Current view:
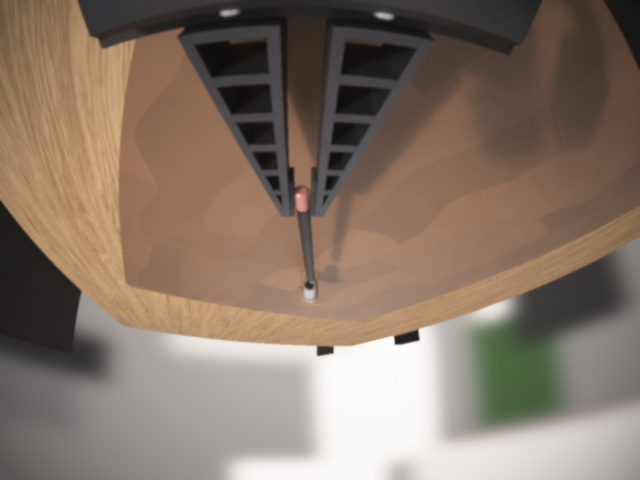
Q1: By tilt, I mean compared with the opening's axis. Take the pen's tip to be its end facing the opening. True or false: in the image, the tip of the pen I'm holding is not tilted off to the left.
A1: True

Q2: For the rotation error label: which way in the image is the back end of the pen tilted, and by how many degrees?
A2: Left, 3°

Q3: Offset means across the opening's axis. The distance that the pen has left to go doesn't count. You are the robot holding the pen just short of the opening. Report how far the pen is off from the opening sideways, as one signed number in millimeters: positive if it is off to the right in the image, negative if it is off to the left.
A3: +2 mm

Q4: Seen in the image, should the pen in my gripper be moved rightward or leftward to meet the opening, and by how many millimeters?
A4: Leftward, 2 mm

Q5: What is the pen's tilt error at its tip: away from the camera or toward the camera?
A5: The tip is off by 2° away from the camera.
